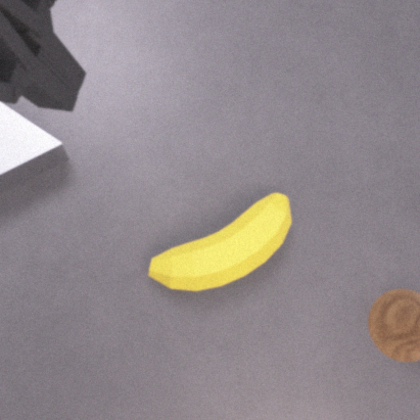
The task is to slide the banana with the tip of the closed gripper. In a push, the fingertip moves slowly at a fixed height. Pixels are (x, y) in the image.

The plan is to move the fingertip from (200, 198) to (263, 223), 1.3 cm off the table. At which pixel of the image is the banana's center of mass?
(228, 248)

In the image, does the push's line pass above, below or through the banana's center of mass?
Above it

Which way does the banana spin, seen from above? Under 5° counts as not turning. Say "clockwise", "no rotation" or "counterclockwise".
clockwise
